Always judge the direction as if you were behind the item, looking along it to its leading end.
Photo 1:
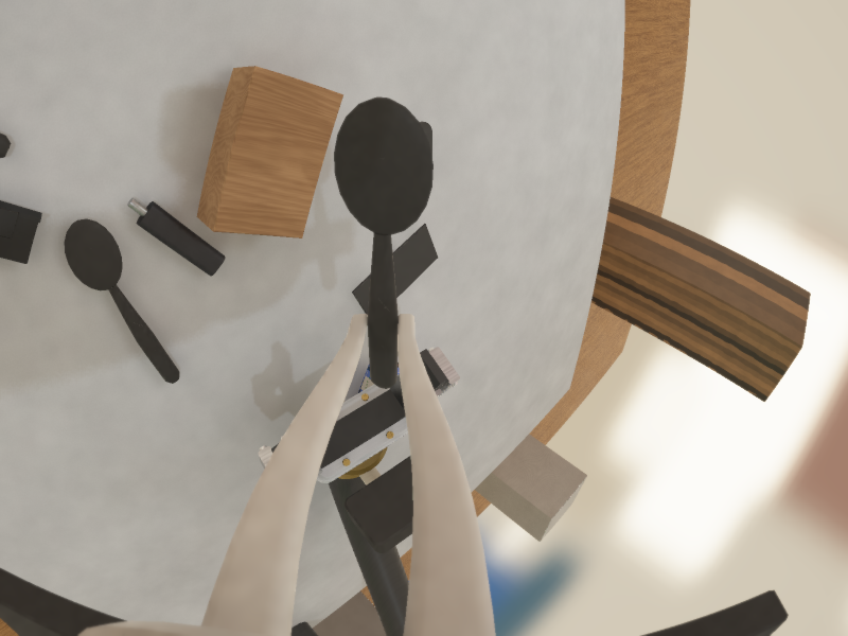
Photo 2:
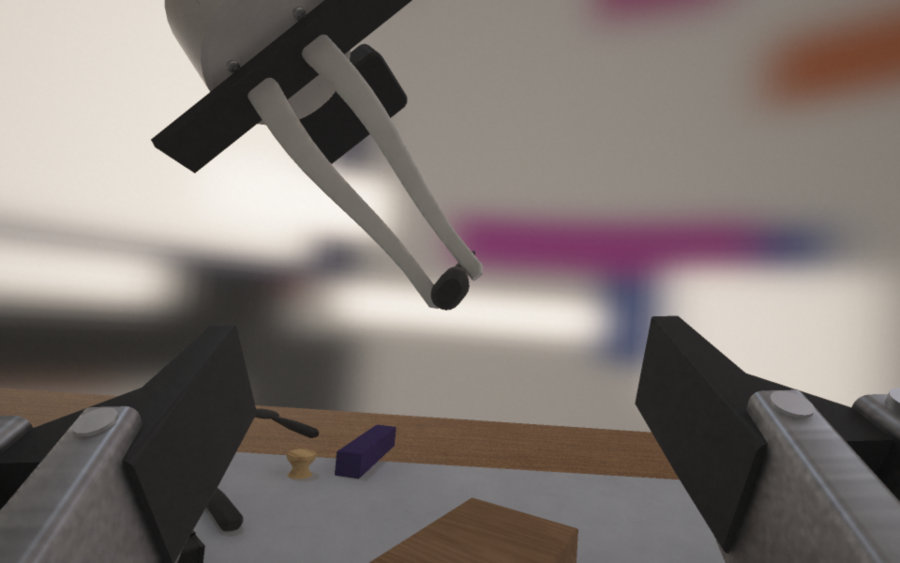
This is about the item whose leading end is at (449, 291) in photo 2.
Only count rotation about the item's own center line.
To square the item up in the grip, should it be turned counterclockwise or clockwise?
counterclockwise

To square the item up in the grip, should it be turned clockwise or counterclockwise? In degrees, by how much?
counterclockwise, 14°

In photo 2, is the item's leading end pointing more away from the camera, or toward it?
toward
